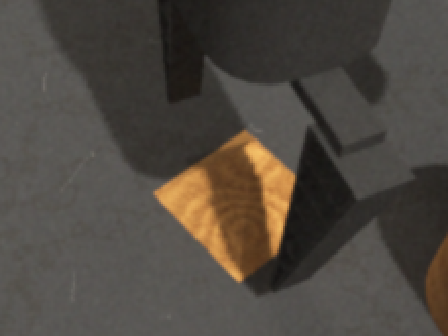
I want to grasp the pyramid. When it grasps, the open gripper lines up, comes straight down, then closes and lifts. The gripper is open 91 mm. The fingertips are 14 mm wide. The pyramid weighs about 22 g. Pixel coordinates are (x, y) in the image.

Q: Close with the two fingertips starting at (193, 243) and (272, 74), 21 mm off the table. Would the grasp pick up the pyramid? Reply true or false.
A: false
